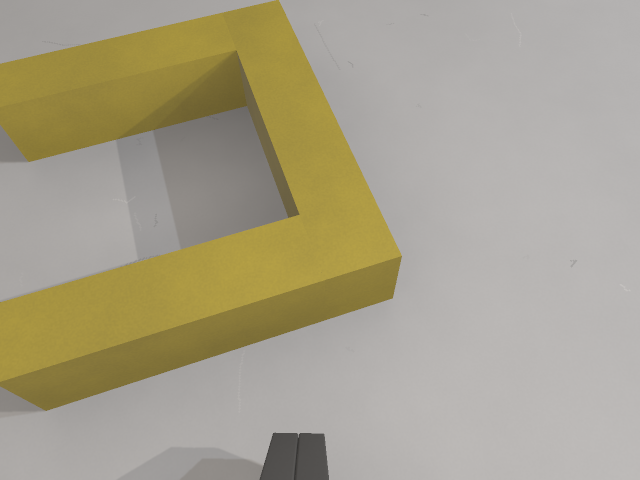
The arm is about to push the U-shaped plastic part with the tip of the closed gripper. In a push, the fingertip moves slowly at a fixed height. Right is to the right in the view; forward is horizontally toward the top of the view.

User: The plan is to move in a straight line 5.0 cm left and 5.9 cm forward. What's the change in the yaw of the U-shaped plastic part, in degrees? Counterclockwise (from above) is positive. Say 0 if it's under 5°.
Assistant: -17
